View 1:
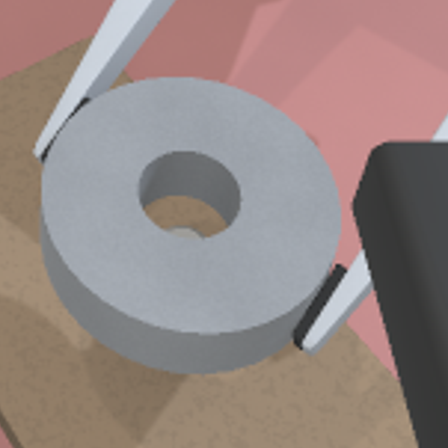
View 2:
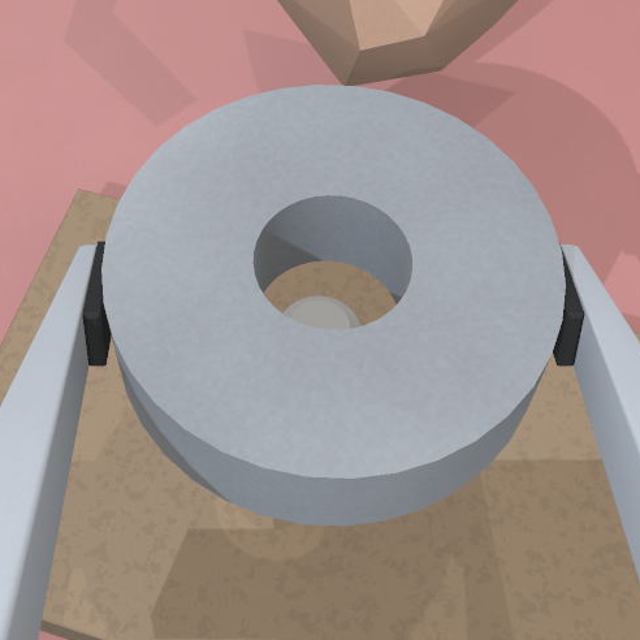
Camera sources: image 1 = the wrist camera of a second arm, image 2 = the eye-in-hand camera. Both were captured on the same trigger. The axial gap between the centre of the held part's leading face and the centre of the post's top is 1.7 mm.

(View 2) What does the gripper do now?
It's lined up and straight, so push it straight on.
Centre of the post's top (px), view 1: [184, 246]
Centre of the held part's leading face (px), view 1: [181, 237]
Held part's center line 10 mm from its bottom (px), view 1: [186, 207]
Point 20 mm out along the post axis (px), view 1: [195, 185]
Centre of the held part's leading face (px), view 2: [327, 322]
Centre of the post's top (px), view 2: [319, 326]
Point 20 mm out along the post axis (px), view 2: [324, 240]
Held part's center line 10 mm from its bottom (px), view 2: [331, 281]
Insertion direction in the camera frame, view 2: [0.01, 0.54, 0.84]
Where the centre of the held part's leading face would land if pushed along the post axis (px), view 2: [327, 328]
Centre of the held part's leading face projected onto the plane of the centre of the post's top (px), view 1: [181, 242]
